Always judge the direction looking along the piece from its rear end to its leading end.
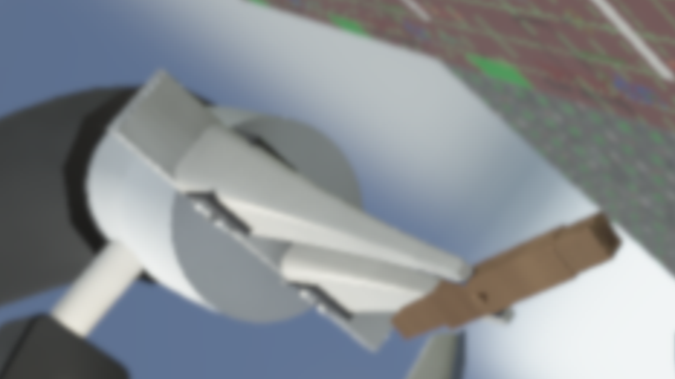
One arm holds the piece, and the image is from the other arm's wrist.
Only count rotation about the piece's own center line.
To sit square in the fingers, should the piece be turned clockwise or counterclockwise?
clockwise
